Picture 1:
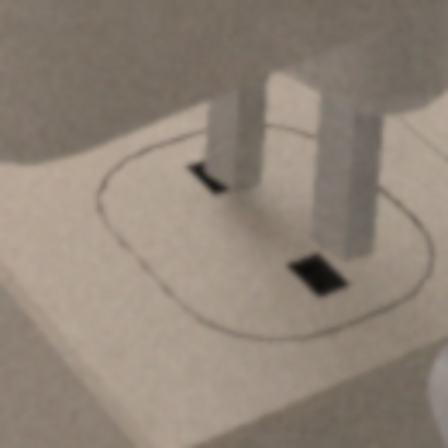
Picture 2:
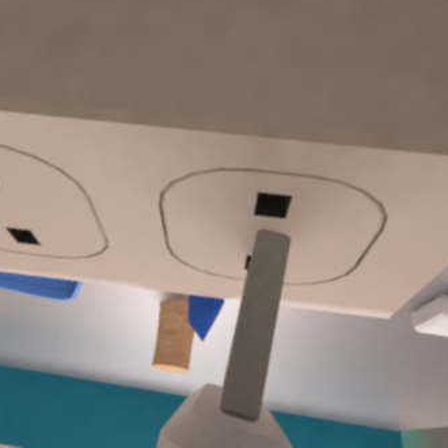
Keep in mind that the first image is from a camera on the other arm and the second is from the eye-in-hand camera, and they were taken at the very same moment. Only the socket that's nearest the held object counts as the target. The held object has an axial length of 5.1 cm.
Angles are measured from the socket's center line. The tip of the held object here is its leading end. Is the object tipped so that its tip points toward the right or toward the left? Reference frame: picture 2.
Its tip points toward the right.
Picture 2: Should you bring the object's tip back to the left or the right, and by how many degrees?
The left, 9°
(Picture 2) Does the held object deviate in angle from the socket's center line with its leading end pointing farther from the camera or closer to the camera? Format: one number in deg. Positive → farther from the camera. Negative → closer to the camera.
-11
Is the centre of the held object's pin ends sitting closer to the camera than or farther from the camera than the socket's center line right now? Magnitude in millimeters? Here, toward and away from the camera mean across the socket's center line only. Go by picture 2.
Closer, 3.9 mm
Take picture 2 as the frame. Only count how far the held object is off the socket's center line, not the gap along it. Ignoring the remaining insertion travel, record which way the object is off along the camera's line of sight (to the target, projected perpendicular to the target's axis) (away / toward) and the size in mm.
Toward, 3.9 mm
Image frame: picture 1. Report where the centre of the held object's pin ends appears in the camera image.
(285, 214)
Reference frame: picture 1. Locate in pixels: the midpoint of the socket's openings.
(265, 223)
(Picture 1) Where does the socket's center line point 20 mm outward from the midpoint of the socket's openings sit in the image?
(273, 79)
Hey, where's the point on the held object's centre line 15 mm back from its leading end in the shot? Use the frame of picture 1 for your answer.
(292, 90)
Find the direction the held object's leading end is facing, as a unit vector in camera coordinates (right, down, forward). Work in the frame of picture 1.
[-0.08, 0.95, 0.29]
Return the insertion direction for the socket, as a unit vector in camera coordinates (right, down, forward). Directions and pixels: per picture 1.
[-0.09, 0.85, 0.52]
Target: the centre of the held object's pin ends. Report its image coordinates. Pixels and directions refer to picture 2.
(266, 253)
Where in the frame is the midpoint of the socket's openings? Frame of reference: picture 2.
(264, 238)
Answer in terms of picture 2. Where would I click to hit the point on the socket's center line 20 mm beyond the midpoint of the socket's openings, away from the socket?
(257, 385)
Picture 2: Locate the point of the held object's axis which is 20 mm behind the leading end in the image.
(233, 413)
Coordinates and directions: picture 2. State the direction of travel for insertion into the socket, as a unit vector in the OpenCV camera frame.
[0.11, -0.77, 0.62]
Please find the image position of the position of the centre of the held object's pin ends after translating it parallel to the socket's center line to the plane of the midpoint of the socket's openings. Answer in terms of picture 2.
(267, 227)
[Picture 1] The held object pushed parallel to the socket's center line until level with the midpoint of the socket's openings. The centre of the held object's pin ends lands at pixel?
(283, 241)
